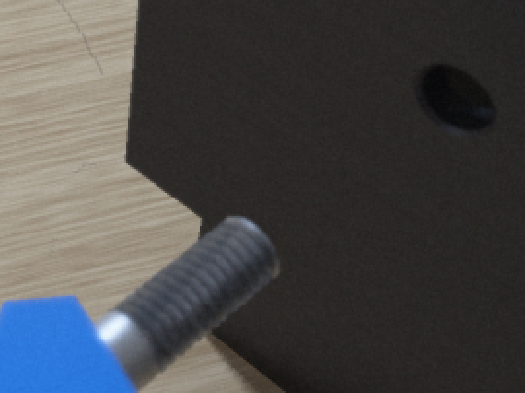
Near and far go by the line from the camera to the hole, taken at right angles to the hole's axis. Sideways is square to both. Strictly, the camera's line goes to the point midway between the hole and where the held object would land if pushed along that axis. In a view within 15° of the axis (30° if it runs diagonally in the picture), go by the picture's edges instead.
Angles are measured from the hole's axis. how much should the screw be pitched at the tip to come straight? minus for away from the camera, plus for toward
-2°

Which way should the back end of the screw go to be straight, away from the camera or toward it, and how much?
Toward the camera, 2 degrees.

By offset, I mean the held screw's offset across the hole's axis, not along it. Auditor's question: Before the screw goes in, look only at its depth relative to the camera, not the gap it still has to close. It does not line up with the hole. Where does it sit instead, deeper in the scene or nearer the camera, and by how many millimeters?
Deeper in the scene, 0.9 mm

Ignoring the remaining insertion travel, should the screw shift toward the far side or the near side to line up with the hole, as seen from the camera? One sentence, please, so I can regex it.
It should shift toward the near side.

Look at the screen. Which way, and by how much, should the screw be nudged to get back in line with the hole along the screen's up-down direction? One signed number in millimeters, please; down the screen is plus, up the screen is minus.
+3.7 mm

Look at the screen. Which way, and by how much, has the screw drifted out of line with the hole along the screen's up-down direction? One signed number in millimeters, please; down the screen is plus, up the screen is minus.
-3.7 mm

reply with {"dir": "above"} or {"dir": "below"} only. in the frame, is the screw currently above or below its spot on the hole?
{"dir": "above"}

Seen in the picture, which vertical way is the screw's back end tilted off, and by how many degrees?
Up, 4°
